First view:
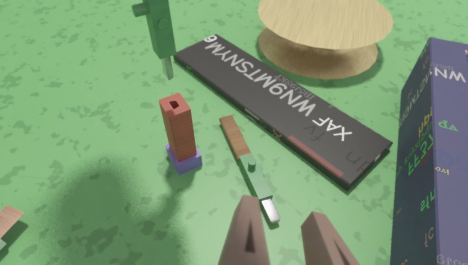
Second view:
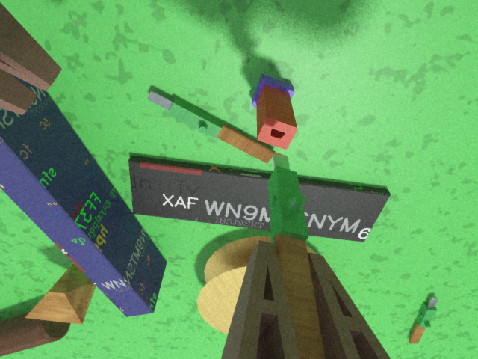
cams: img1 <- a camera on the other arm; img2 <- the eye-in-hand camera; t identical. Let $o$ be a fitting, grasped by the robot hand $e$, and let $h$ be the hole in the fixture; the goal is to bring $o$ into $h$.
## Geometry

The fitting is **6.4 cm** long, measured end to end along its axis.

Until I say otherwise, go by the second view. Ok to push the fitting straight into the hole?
Yes. It's lined up and straight, so slide it straight in.

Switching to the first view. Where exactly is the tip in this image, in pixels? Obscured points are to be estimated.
(169, 76)

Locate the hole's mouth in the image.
(174, 104)

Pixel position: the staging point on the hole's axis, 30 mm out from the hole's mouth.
(161, 37)

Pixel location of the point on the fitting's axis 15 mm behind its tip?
(162, 41)

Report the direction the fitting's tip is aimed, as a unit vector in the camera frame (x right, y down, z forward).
[-0.01, 0.67, 0.74]

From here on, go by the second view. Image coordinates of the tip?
(279, 156)

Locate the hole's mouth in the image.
(277, 134)

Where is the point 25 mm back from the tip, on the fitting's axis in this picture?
(286, 211)

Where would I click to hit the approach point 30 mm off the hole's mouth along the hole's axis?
(283, 188)

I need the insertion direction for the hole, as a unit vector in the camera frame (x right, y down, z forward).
[0.03, -0.60, 0.80]

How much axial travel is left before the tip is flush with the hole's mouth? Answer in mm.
14 mm

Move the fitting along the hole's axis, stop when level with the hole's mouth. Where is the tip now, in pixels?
(277, 134)

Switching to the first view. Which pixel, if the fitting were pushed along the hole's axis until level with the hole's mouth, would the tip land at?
(174, 104)
